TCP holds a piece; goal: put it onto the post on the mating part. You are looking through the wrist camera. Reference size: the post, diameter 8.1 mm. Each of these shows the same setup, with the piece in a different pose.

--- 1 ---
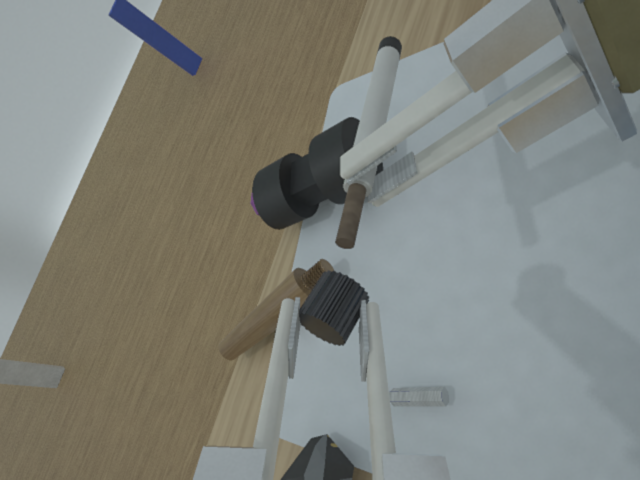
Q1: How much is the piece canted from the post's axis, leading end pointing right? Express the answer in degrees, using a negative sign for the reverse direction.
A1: +17
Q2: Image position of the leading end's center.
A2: [345, 287]
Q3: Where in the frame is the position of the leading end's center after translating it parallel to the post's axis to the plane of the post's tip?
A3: [354, 246]

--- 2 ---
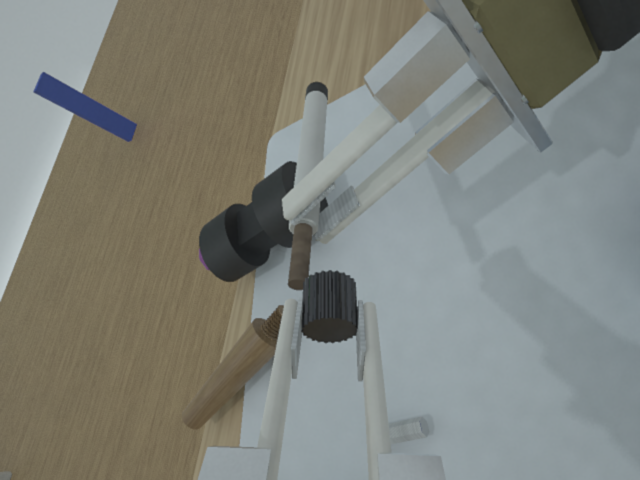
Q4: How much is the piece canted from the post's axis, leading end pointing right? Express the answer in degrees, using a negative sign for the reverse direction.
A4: -2
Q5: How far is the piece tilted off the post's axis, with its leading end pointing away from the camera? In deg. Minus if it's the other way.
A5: 0
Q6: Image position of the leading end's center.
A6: [329, 285]
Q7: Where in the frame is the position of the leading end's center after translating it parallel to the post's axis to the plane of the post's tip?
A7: [329, 282]

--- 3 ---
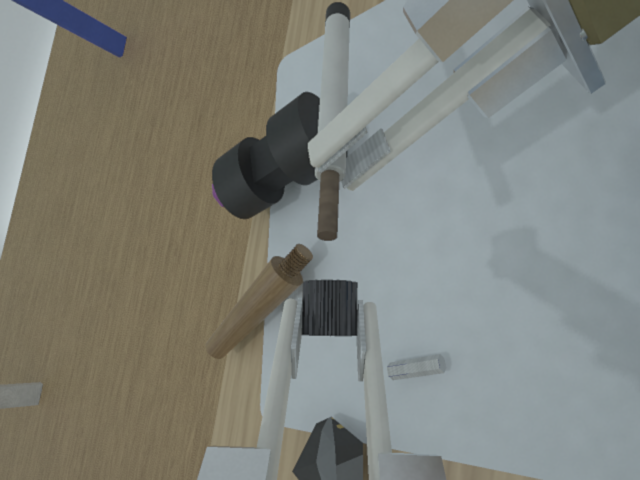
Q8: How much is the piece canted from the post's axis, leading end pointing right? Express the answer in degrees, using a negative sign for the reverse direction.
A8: -2
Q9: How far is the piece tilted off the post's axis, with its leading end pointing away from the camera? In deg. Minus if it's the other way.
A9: -16
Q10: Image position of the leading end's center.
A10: [330, 282]
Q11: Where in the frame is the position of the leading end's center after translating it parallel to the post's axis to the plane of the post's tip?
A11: [332, 239]

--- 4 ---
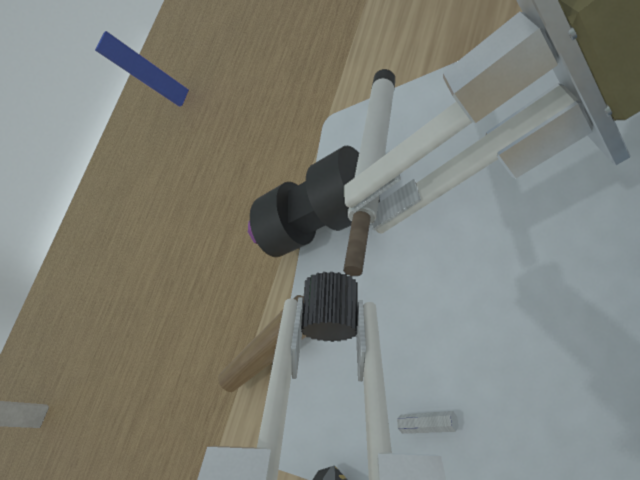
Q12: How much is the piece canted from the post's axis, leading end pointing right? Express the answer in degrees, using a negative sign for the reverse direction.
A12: -8
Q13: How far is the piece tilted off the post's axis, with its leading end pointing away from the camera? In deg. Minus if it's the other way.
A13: -3
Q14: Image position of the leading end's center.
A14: [331, 284]
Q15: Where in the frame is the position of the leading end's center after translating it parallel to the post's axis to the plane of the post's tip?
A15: [335, 261]

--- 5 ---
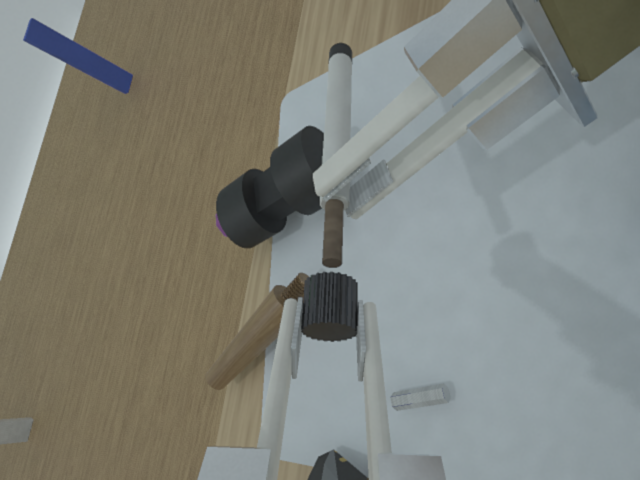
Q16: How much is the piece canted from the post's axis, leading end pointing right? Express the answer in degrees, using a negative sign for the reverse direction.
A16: 0
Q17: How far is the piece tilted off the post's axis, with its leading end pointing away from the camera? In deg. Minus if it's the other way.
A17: 0
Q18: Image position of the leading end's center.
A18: [331, 284]
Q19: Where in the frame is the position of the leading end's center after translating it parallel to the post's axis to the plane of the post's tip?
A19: [332, 263]

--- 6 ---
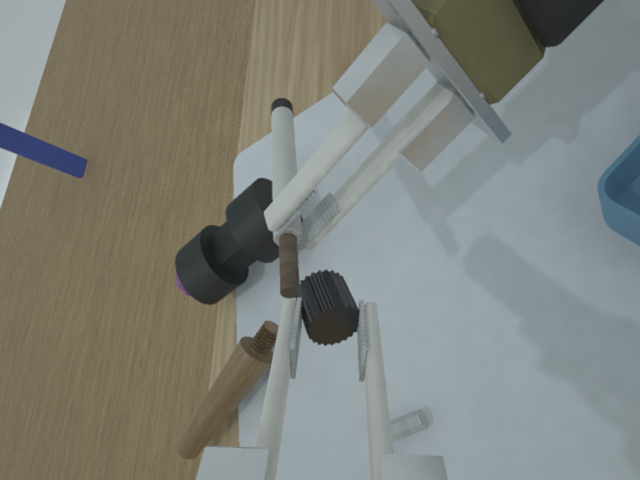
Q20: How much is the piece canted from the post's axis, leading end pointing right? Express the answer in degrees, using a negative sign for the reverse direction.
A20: -11
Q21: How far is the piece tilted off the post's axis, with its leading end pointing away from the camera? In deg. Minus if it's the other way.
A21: +12
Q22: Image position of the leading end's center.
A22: [320, 289]
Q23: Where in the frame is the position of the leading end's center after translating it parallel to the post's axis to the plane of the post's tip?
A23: [319, 283]

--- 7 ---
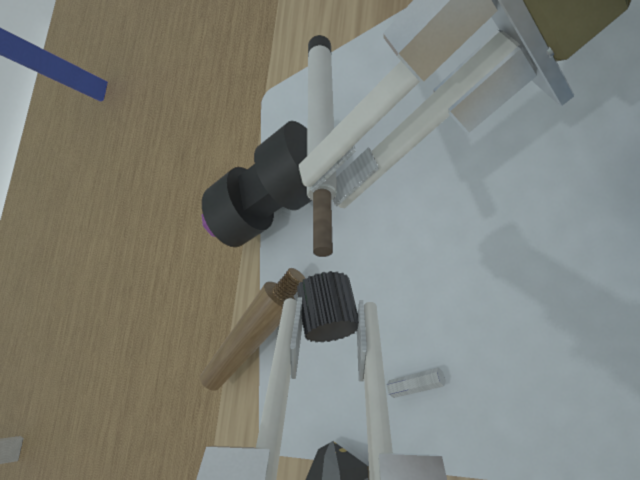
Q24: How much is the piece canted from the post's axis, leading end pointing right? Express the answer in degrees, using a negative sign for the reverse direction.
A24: -10
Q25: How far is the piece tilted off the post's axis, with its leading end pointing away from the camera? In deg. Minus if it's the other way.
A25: 0
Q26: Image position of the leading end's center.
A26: [323, 284]
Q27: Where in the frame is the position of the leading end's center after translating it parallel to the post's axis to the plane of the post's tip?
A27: [322, 253]

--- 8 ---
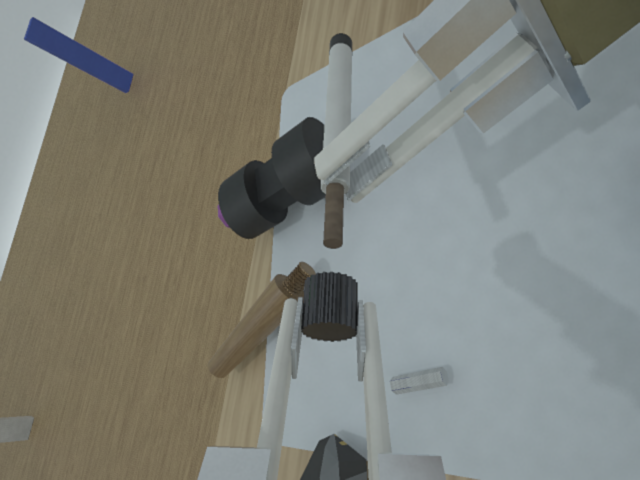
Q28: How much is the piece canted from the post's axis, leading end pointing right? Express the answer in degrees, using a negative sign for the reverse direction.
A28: 0
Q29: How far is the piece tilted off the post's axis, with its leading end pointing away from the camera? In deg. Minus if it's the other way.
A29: 0
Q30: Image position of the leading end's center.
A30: [331, 284]
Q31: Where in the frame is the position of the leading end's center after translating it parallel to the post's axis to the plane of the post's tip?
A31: [332, 243]
